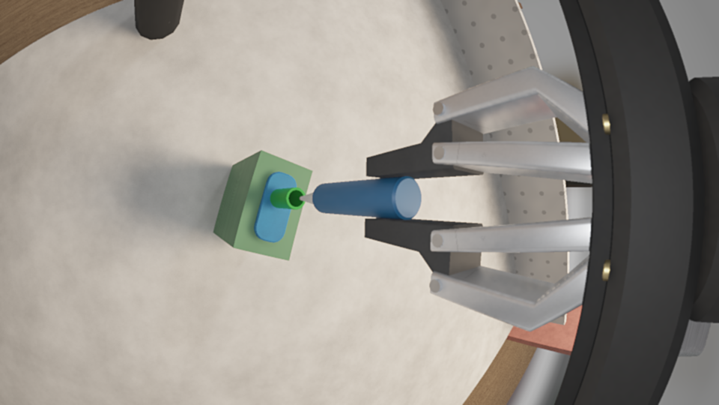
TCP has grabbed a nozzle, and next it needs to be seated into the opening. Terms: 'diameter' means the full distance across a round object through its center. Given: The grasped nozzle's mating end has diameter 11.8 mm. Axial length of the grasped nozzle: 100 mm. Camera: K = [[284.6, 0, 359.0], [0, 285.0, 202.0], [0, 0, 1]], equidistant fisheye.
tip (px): (301, 198)
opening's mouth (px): (296, 198)
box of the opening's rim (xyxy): [288, 189, 303, 206]
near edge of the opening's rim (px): (288, 198)
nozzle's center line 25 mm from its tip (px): (318, 198)
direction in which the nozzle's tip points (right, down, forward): [-0.61, -0.01, 0.79]
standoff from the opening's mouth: 8.7 mm
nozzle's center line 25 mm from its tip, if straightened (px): (318, 198)
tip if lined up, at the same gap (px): (301, 198)
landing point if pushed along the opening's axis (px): (296, 198)
